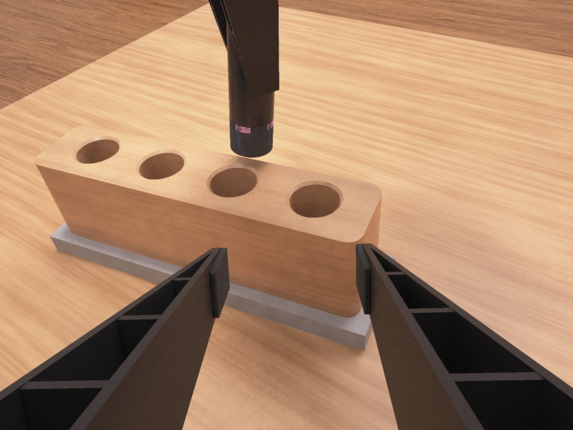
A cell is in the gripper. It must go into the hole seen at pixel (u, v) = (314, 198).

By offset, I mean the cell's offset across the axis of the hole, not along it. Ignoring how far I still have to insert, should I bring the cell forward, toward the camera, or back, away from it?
I should bring it forward.

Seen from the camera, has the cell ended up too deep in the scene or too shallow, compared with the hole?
Too deep

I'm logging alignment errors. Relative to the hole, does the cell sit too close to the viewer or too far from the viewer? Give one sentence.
It sits too far from the viewer.

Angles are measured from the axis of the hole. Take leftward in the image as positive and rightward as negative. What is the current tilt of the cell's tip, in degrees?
7°

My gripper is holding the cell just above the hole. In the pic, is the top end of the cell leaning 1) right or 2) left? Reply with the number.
1

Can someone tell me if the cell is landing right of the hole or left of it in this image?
It's landing left of it.

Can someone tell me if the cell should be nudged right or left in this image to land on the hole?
It should be nudged right.

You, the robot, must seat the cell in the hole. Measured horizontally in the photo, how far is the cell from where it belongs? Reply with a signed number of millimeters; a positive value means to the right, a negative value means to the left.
-27 mm
